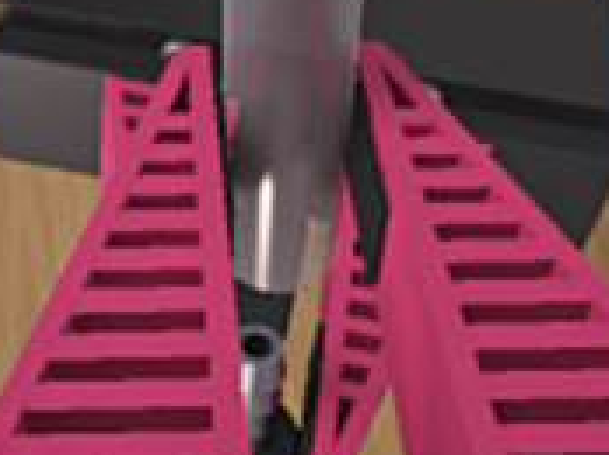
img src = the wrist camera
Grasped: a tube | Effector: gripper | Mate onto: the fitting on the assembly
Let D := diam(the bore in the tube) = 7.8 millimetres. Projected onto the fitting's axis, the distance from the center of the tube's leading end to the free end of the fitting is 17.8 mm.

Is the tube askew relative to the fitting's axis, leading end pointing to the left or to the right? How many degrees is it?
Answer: 4 degrees right
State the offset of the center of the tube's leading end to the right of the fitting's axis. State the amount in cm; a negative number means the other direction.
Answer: 0.06
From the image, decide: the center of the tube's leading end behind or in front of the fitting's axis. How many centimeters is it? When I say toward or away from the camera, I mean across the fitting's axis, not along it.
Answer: 0.26 cm in front
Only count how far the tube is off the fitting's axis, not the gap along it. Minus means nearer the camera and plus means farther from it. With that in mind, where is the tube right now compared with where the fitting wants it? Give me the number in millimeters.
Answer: -2.6 mm
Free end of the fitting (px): (257, 345)
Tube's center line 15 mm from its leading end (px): (285, 133)
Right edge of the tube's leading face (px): (337, 257)
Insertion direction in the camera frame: [-0.05, 0.82, 0.57]
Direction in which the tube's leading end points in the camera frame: [0.03, 0.82, 0.57]
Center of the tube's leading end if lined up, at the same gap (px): (276, 229)
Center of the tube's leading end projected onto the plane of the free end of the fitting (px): (259, 365)
